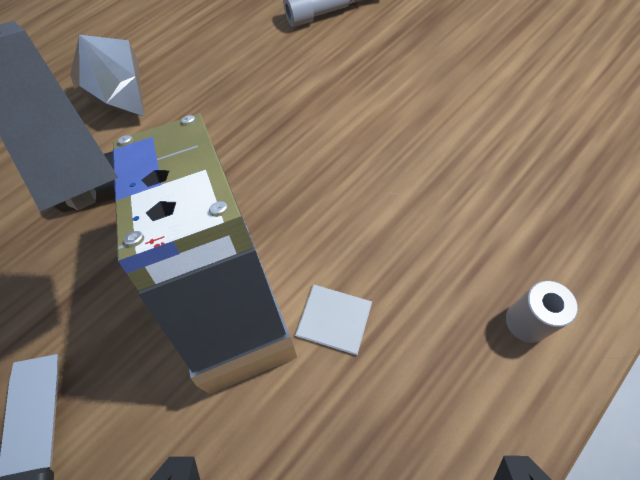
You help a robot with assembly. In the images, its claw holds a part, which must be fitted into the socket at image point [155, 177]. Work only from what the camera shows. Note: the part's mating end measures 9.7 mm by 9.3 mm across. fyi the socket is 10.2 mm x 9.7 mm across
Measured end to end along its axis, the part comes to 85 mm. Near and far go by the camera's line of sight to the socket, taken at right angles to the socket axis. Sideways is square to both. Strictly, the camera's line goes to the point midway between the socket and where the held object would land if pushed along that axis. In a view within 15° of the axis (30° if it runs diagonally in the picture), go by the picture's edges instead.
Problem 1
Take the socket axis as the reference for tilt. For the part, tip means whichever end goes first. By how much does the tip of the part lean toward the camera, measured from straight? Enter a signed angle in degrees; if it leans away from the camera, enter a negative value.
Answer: 2.0°

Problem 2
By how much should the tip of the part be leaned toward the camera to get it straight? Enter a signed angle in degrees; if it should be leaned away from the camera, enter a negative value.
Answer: -2.0°

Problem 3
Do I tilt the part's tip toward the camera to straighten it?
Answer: No.

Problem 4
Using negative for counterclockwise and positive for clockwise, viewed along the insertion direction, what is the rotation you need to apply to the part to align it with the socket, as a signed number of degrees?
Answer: +17.2°

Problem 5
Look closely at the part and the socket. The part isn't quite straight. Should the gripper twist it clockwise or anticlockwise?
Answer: clockwise

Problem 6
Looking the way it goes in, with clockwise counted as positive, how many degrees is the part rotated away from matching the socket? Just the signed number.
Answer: -17.2

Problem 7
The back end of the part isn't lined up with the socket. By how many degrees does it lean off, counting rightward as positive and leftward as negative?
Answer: +3.0°

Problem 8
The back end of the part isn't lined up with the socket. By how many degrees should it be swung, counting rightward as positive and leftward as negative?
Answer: -3.0°

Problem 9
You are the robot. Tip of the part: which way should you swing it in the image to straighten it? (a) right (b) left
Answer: a

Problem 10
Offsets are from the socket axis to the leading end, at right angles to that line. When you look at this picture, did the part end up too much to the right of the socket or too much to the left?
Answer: left

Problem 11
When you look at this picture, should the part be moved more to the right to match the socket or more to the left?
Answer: right
